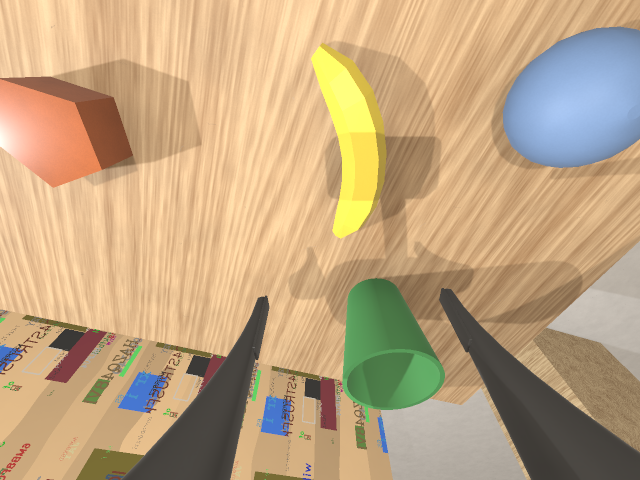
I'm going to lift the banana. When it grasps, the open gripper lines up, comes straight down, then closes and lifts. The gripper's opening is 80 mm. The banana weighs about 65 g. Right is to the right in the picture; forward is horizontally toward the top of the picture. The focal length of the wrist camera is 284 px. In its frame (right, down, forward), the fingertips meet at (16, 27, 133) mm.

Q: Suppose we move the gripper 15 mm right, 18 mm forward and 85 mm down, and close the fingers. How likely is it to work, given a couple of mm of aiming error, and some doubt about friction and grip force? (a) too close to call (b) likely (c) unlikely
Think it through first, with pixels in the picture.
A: Open fingertips: (306, 196) and (422, 189)
Their height above the table: 33 mm
Way in: clear.
Between the pads: nothing. They close 5 mm short of it.
Answer: c
